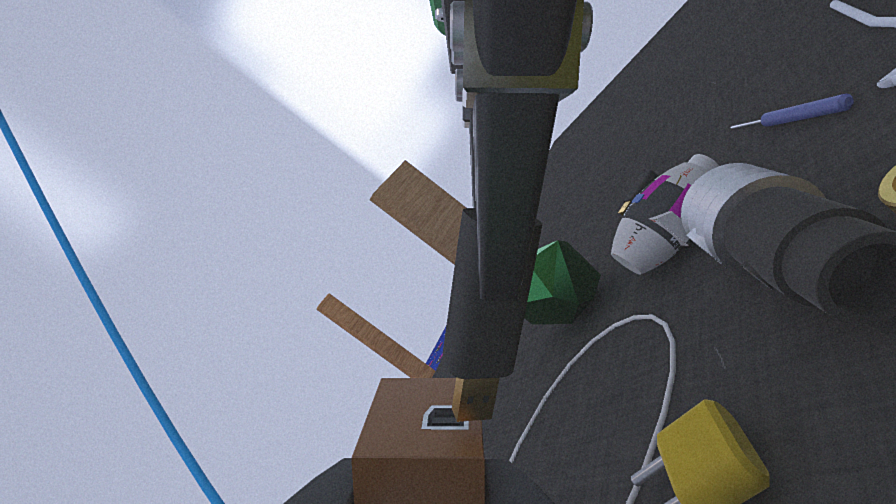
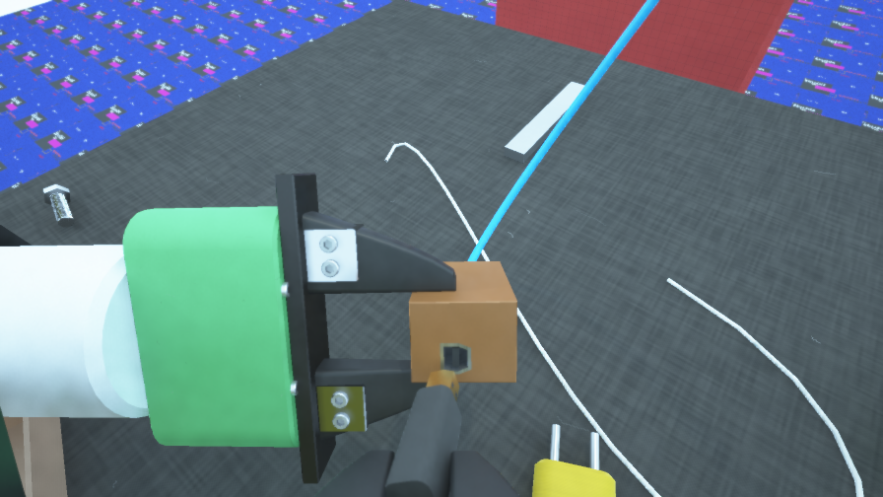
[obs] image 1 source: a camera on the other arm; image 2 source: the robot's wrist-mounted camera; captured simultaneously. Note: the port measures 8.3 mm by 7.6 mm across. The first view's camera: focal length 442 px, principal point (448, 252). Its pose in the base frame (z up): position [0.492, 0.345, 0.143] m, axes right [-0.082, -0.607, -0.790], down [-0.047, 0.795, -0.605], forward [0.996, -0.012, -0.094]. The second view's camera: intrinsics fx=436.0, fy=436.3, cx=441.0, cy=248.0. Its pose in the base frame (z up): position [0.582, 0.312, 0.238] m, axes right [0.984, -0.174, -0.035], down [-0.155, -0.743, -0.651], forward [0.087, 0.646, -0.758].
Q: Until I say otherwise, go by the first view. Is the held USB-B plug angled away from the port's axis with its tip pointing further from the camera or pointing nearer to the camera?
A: Further
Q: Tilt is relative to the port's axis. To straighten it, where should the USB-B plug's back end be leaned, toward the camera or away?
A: It should be leaned away from the camera.
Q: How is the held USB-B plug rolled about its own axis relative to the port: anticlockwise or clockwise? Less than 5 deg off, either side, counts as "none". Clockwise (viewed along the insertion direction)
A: Anticlockwise
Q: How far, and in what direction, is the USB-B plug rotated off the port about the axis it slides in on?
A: 17 degrees counterclockwise
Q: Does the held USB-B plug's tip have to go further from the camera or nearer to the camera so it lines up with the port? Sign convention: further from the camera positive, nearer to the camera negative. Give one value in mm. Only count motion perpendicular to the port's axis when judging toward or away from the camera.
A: 3.2
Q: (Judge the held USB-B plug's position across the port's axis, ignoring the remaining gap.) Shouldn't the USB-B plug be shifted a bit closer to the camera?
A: No
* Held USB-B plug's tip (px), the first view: (469, 410)
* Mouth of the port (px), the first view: (445, 417)
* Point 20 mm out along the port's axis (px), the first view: (444, 336)
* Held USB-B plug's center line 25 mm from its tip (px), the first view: (486, 310)
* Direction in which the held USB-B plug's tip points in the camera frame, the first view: [-0.12, 0.94, 0.33]
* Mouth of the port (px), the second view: (455, 358)
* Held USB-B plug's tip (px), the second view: (445, 380)
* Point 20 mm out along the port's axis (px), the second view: (455, 390)
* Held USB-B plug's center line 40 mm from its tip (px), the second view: (418, 488)
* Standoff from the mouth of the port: 3.7 mm
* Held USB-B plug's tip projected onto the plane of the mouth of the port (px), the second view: (446, 374)
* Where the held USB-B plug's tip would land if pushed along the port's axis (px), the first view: (469, 425)
